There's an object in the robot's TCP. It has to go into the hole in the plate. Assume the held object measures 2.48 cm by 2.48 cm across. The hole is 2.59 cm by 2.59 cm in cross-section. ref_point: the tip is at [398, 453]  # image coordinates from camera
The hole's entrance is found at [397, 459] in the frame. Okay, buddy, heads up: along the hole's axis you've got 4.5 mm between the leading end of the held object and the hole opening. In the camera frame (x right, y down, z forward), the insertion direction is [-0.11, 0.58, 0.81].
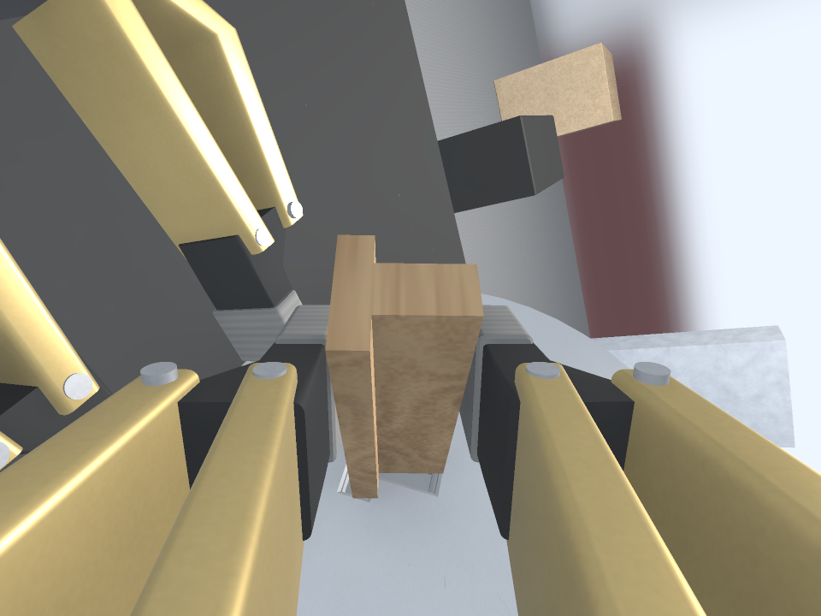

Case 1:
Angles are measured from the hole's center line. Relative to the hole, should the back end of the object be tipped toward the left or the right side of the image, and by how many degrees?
Toward the right side, 6 degrees
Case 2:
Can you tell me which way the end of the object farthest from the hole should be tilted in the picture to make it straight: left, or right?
Right
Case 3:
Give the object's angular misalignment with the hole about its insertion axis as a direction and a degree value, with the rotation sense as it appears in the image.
anticlockwise 15 deg
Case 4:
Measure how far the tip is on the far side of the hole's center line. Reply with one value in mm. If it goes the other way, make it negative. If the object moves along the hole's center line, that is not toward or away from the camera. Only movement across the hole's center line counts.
0.1
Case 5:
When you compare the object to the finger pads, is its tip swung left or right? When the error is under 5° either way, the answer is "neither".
neither
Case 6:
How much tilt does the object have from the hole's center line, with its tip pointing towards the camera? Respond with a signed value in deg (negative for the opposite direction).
0
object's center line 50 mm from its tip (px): [402, 362]
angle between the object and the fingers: 55°
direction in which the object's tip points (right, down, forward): [-0.02, 0.61, 0.79]
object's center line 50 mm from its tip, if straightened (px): [425, 370]
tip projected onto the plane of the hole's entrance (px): [397, 458]
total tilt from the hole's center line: 6°
